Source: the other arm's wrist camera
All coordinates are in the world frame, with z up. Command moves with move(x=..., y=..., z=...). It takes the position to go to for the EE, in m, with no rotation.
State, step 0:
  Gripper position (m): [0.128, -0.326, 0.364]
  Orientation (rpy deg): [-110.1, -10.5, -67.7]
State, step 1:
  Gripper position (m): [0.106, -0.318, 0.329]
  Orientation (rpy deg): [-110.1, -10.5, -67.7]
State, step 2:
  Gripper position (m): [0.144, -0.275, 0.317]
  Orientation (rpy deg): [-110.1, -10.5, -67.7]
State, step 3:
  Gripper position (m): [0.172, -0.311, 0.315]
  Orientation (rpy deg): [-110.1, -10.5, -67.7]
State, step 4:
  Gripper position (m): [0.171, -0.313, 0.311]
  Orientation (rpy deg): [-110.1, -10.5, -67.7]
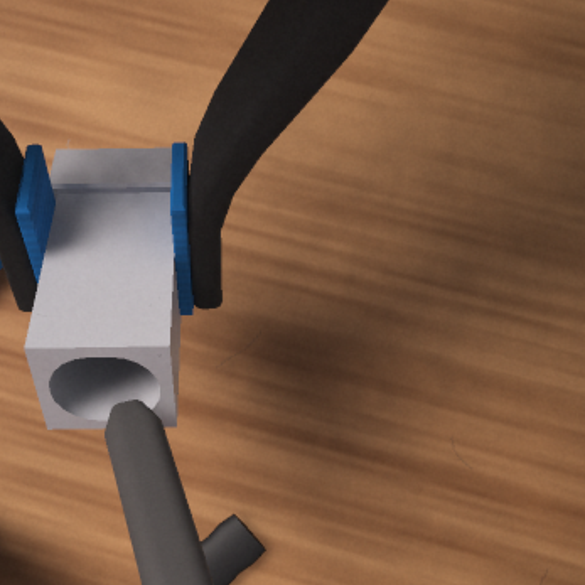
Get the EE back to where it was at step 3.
move(x=0.172, y=-0.311, z=0.315)
